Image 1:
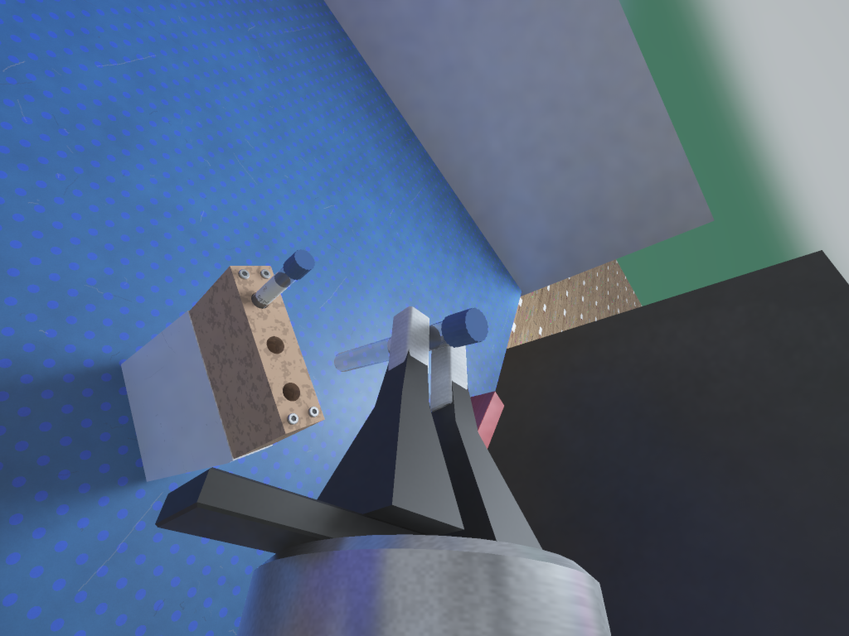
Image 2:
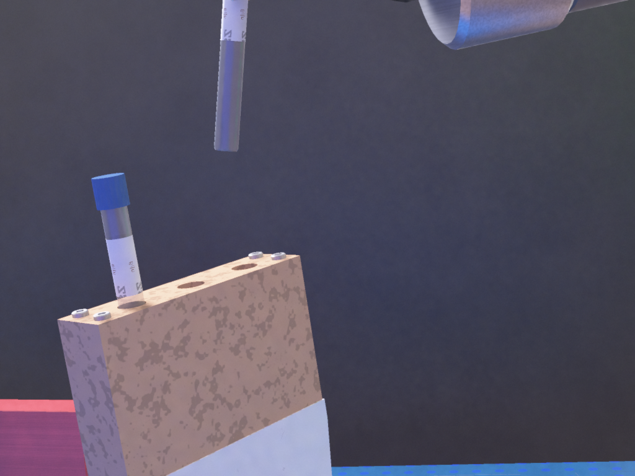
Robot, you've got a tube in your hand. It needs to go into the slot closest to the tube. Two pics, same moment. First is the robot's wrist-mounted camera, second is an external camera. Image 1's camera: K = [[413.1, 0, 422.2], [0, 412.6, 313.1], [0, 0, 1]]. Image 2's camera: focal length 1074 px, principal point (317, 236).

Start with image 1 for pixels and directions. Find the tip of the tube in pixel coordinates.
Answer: (341, 362)

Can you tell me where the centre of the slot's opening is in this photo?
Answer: (291, 391)

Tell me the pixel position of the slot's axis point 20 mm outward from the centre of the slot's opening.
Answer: (313, 378)

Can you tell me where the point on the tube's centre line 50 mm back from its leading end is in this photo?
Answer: (417, 341)

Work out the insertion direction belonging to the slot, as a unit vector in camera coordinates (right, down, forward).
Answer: [-0.70, 0.42, 0.58]

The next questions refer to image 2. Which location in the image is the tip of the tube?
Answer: (226, 150)

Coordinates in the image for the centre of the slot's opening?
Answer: (244, 266)

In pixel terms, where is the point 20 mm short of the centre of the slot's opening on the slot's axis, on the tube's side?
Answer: (235, 212)

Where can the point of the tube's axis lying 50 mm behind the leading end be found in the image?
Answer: (235, 7)

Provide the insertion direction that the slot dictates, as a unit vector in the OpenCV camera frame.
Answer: [0.15, 0.97, 0.17]

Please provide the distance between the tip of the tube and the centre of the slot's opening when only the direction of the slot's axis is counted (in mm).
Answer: 42.6 mm

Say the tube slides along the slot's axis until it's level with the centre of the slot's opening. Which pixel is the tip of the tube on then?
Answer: (245, 266)

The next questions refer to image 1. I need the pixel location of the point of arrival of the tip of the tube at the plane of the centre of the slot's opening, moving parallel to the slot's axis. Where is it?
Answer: (291, 392)

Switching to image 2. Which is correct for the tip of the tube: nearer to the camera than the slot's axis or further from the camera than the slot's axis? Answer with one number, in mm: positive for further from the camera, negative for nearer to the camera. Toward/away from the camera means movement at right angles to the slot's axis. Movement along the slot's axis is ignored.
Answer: 0.0

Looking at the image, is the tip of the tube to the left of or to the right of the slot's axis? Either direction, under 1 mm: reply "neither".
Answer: neither

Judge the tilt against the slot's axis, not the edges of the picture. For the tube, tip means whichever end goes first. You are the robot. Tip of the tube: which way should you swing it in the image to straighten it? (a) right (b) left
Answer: a

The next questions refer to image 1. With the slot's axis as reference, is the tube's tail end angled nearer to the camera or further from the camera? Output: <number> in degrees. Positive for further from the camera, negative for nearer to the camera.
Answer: -10
